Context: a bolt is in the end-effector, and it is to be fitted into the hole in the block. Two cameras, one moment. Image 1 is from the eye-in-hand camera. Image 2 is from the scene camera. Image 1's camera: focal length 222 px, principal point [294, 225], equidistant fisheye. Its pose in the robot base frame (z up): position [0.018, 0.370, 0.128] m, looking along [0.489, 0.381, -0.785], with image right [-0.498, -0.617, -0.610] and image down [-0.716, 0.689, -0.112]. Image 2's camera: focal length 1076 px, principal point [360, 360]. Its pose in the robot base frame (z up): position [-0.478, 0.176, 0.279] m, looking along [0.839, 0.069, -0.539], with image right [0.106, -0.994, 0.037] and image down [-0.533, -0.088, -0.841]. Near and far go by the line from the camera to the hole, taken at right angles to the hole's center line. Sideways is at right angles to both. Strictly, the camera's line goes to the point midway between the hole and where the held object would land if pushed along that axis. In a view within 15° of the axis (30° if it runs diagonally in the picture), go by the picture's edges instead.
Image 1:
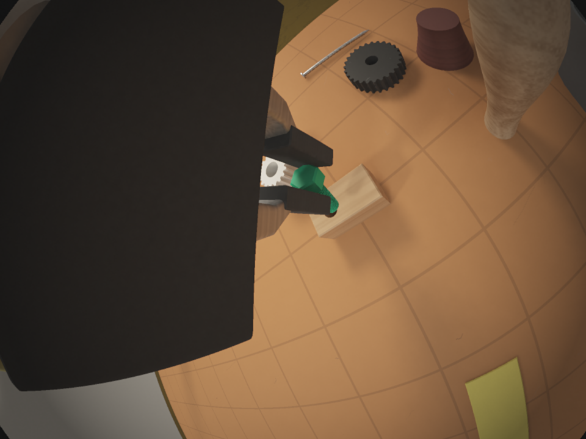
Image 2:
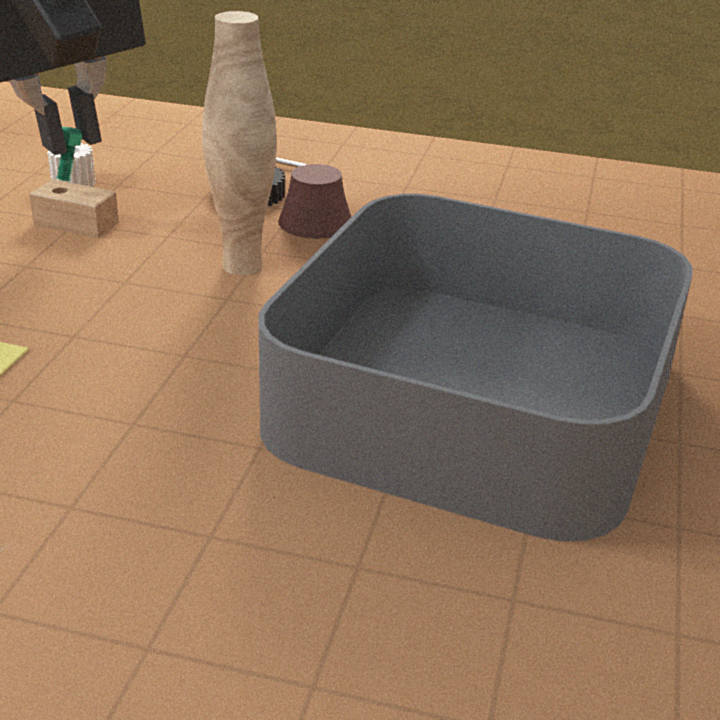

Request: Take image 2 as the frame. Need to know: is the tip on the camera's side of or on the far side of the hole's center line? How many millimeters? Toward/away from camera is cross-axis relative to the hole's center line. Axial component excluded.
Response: Camera's side, 5.7 mm
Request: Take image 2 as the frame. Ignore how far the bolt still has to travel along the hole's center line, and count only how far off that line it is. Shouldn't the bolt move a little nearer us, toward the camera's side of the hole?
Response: No
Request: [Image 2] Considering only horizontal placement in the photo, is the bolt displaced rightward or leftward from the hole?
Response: It's displaced rightward.
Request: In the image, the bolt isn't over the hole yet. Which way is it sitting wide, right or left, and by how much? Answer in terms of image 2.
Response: Right, 2.6 mm
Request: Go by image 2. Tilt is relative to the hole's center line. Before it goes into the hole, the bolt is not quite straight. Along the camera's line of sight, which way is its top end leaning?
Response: Away from the camera
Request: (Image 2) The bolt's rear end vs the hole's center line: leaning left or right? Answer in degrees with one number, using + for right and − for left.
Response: 15
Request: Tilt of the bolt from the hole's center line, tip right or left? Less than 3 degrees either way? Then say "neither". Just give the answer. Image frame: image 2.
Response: Left
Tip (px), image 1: [332, 206]
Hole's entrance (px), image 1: [330, 209]
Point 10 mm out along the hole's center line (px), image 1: [321, 206]
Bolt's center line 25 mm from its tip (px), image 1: [307, 180]
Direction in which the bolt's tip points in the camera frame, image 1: [0.55, 0.38, 0.74]
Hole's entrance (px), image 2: [59, 190]
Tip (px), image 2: [63, 179]
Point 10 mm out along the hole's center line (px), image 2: [57, 174]
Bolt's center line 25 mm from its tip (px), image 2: [70, 136]
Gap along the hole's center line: 9.2 mm
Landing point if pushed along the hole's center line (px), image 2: [65, 194]
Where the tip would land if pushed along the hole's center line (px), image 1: [340, 209]
